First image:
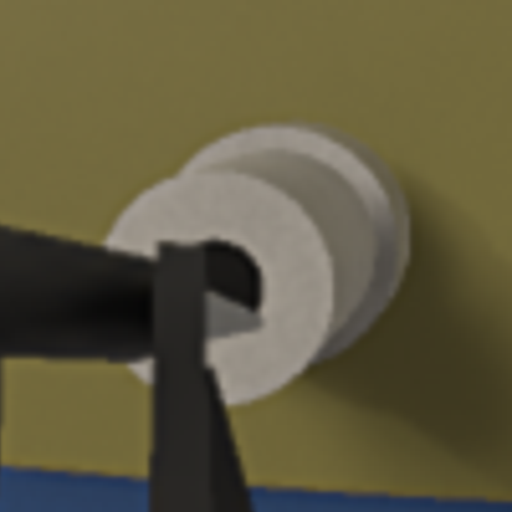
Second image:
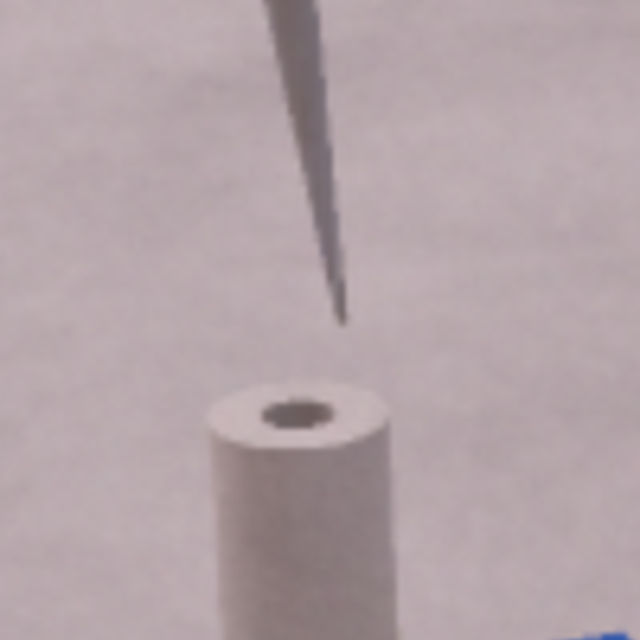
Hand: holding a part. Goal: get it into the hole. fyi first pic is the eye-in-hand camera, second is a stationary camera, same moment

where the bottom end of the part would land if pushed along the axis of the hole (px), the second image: (346, 411)

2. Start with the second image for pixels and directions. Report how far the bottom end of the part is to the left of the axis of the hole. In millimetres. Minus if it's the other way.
-5

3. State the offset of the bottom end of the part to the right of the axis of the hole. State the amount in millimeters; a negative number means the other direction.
5
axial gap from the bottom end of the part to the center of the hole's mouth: 9 mm
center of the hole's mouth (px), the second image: (298, 414)

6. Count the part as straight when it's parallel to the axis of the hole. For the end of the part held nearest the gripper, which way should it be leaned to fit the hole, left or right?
right

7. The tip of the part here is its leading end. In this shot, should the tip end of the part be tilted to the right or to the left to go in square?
It should be tilted to the left.
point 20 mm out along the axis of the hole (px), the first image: (170, 317)
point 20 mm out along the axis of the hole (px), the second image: (288, 222)
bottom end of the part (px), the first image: (257, 322)

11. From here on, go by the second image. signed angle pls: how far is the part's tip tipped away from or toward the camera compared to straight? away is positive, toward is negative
-6°

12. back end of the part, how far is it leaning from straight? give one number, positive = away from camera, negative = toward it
+6°
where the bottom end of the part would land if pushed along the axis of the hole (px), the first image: (274, 308)
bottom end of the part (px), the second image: (342, 323)
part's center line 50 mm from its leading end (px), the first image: (67, 300)
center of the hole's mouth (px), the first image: (214, 288)
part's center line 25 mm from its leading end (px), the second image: (302, 73)

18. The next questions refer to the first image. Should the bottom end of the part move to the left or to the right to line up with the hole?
left
